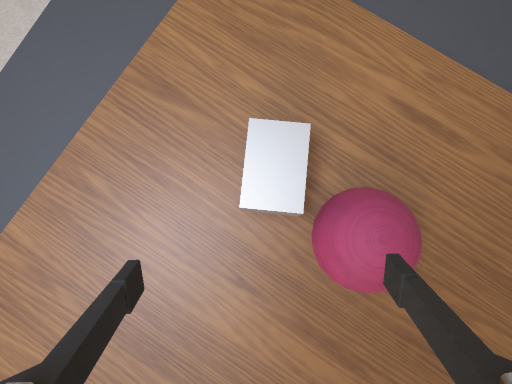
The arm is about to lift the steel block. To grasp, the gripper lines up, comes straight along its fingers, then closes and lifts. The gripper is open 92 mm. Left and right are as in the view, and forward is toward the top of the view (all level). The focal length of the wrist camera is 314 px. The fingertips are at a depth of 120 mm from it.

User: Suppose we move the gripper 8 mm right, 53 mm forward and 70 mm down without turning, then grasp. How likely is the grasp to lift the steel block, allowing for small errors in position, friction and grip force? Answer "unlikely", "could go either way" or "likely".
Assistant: could go either way

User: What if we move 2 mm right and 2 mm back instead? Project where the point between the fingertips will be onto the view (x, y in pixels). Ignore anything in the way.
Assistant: (269, 276)

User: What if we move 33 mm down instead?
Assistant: (262, 263)

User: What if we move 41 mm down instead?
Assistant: (262, 262)

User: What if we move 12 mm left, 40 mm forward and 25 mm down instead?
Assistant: (237, 179)

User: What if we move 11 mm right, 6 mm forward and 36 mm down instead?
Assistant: (285, 250)

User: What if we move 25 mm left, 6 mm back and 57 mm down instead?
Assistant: (218, 269)

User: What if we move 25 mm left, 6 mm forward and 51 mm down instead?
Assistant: (217, 248)
